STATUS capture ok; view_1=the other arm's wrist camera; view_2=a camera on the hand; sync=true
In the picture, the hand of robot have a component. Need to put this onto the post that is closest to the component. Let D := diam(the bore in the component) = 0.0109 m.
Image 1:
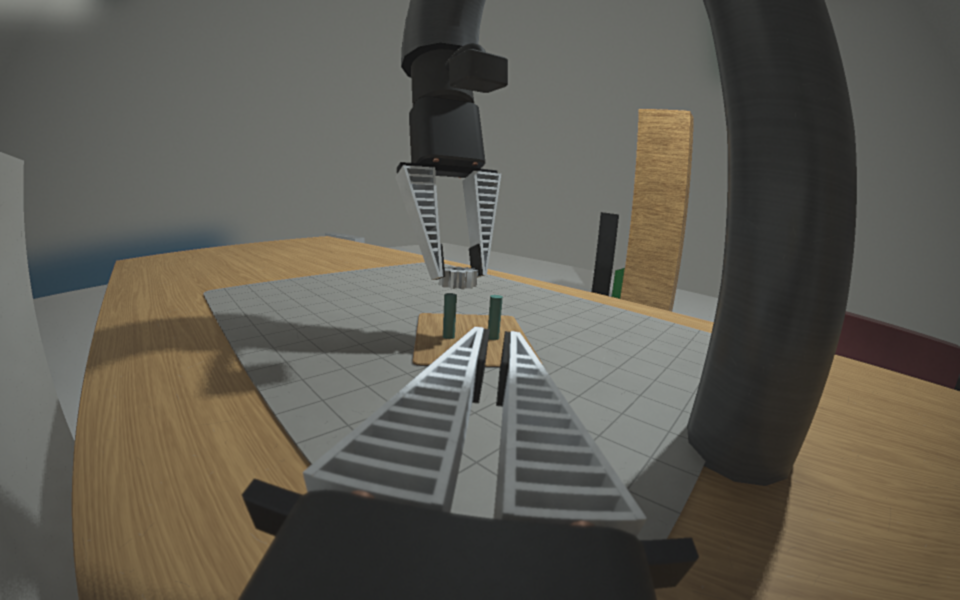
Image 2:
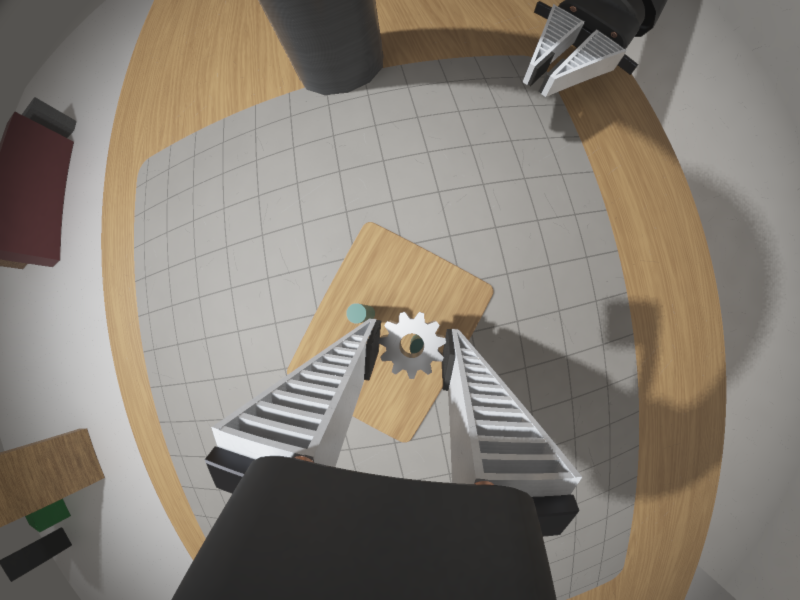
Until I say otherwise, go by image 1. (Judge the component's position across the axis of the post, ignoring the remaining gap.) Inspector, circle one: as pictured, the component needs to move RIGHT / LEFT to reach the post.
Left
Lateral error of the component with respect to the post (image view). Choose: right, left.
Right
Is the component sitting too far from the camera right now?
No
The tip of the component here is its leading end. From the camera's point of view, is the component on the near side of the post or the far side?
The near side.
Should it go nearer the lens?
No
